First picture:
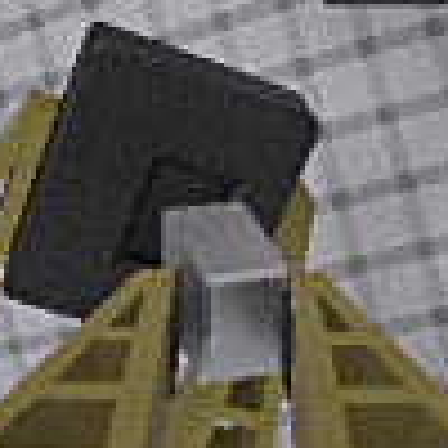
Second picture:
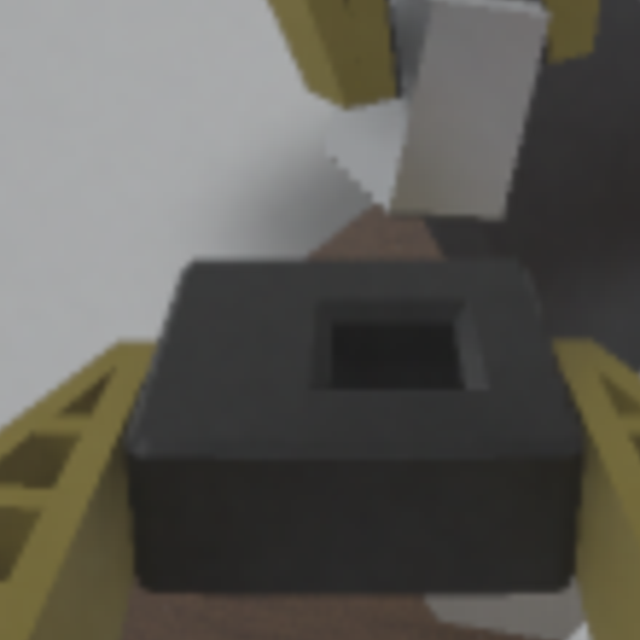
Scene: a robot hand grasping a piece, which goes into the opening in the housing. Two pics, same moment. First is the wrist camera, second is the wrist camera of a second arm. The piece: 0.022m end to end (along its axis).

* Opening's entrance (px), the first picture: (178, 228)
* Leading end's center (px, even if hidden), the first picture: (200, 254)
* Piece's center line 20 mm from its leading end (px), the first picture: (240, 321)
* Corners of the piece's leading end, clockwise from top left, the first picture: (168, 211), (234, 204), (230, 293), (168, 302)
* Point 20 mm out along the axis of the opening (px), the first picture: (189, 280)
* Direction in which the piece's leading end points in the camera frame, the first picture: [-0.30, -0.42, 0.86]
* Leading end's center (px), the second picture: (407, 190)
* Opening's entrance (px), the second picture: (395, 341)
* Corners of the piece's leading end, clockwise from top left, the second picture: (333, 160), (422, 167), (487, 222), (391, 216)
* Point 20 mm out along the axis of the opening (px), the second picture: (397, 156)
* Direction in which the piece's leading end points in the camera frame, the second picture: [-0.19, 0.93, 0.31]
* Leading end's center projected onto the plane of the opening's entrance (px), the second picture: (406, 330)
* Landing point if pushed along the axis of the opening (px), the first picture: (191, 215)
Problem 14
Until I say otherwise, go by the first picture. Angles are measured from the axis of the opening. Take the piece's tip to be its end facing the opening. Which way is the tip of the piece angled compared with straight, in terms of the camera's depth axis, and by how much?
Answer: Toward the camera, 6°
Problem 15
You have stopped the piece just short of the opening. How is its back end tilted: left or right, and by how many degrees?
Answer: Right, 9°
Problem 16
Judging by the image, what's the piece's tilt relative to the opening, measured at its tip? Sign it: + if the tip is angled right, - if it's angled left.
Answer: -9°
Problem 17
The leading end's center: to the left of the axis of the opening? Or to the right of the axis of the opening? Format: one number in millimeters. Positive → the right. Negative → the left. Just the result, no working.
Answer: 2.5
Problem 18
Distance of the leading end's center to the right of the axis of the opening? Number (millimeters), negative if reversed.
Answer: 2.5
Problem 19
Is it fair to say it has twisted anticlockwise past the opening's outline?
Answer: Yes
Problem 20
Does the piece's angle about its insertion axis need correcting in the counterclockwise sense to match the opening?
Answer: No.
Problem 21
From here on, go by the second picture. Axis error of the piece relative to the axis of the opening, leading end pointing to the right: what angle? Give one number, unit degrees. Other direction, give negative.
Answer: -11
